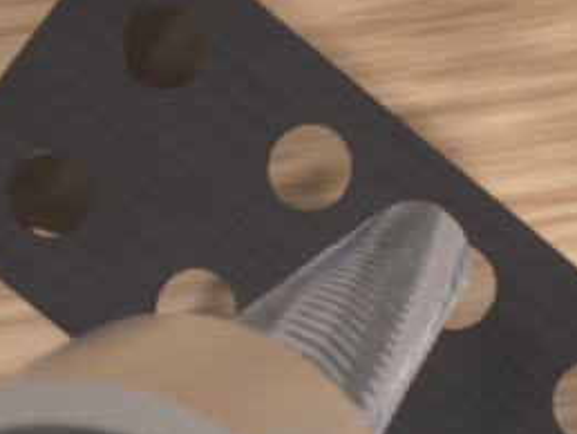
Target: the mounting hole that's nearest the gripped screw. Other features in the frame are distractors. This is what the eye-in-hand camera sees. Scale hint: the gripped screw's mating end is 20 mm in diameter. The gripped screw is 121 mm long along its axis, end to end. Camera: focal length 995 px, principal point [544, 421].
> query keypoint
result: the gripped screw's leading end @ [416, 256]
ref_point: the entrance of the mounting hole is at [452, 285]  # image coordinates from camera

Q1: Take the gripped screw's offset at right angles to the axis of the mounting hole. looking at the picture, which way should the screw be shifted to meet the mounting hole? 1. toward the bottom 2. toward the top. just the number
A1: 1
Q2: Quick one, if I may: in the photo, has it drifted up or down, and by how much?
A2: Up, 0.8 mm
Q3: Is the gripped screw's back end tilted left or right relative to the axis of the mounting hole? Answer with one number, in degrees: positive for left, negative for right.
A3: 1.4
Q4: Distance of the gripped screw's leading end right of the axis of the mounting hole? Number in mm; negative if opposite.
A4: 1.1
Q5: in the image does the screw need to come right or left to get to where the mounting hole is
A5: left
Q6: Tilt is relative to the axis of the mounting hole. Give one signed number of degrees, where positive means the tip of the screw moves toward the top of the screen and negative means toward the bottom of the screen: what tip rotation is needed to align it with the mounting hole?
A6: -16.1
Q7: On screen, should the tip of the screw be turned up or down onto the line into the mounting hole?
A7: down
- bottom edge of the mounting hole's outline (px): [453, 328]
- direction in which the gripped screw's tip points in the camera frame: [0.05, -0.34, 0.94]
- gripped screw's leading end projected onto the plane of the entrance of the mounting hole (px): [457, 282]
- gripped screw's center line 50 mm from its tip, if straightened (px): [357, 218]
